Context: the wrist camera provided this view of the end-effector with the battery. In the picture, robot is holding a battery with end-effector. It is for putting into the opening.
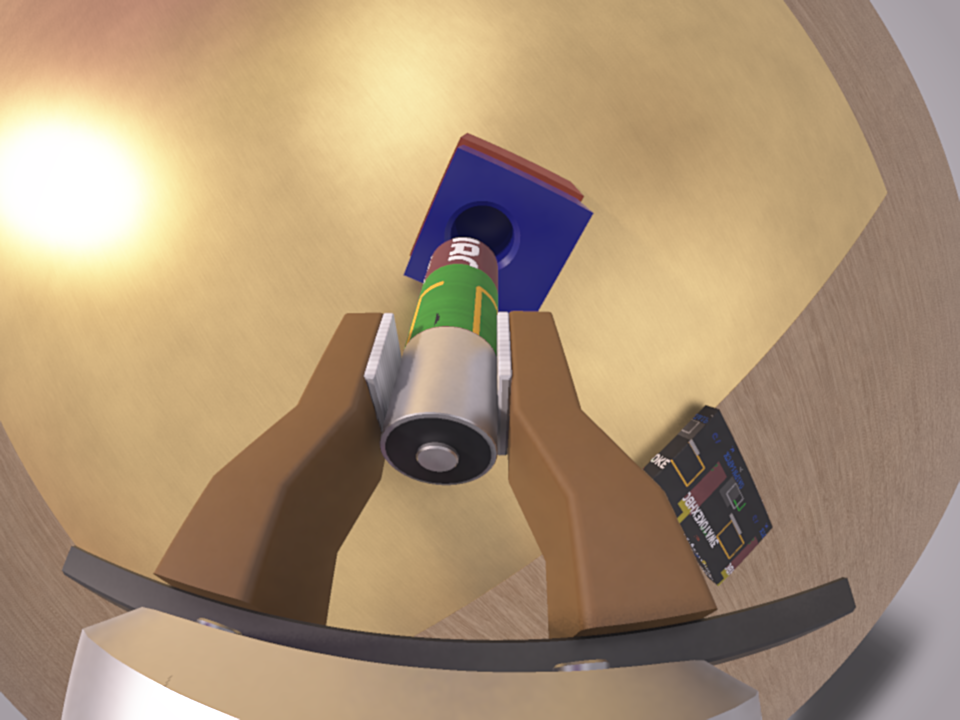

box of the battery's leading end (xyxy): [429, 237, 497, 297]
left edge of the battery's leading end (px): (430,264)
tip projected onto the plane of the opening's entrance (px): (467,248)
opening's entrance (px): (482,237)
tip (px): (463,268)
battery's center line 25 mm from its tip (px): (457,313)

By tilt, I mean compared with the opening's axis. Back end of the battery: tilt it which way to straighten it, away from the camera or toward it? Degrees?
Toward the camera, 8.4°
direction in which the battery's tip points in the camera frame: [0.04, -0.64, 0.77]

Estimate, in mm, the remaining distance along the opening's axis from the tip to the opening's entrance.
Unclear from nearly end-on: probably 19 to 35 mm. A side view would help.
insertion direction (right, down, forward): [0.02, -0.52, 0.86]

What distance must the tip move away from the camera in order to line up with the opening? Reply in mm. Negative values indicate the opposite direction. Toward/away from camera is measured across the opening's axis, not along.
-4.6
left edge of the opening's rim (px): (449,233)
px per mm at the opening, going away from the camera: 2.7
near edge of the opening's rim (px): (486,206)
